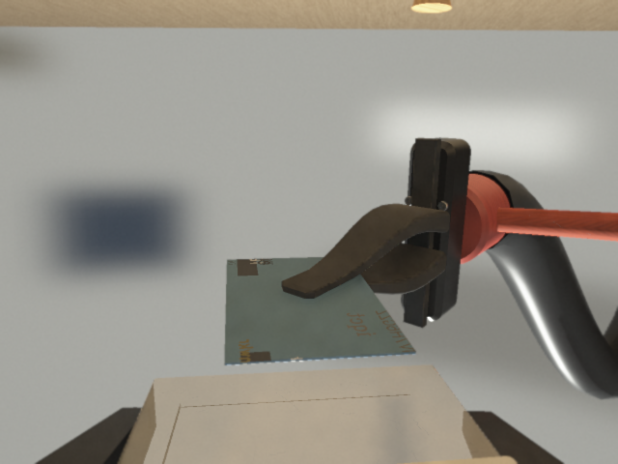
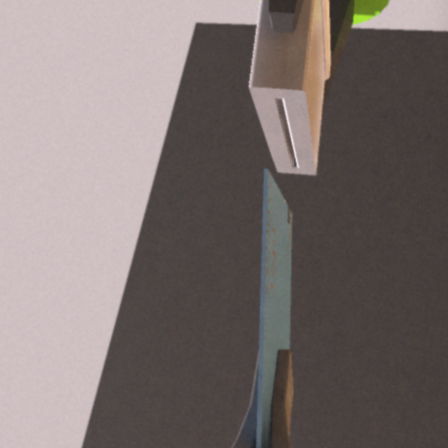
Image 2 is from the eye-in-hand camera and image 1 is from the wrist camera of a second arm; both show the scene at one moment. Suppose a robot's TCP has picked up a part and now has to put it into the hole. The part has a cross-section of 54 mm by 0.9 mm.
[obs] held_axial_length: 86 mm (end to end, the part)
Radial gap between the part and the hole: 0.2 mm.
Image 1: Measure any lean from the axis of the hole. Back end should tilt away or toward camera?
away
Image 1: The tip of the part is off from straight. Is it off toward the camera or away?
away
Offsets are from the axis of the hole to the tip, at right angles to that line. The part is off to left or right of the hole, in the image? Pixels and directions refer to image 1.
Right
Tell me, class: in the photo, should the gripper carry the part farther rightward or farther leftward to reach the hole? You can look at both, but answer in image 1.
It should carry it farther leftward.
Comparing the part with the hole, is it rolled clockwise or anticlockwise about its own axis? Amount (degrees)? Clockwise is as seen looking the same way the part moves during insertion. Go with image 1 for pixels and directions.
Anticlockwise, 1°
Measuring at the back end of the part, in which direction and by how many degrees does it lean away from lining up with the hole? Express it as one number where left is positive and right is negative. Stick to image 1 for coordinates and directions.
+2°
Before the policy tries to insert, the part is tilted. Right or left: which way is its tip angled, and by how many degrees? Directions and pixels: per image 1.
Right, 2 degrees
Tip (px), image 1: [323, 358]
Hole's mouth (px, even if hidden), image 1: [297, 396]
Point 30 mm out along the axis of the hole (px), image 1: [290, 343]
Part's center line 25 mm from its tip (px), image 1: [309, 318]
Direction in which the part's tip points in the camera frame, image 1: [0.15, 0.27, -0.95]
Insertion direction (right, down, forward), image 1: [0.10, 0.20, -0.98]
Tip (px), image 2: [280, 194]
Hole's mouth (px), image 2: [288, 139]
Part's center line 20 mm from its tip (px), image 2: [278, 270]
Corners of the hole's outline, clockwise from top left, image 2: [277, 100], [282, 101], [297, 167], [293, 167]
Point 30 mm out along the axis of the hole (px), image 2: [277, 242]
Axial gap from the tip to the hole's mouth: 18.6 mm
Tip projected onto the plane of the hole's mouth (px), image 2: [287, 128]
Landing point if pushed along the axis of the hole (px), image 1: [333, 393]
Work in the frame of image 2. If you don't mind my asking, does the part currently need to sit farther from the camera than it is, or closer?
farther
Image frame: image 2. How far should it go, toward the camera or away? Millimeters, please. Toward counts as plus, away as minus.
-8.5 mm
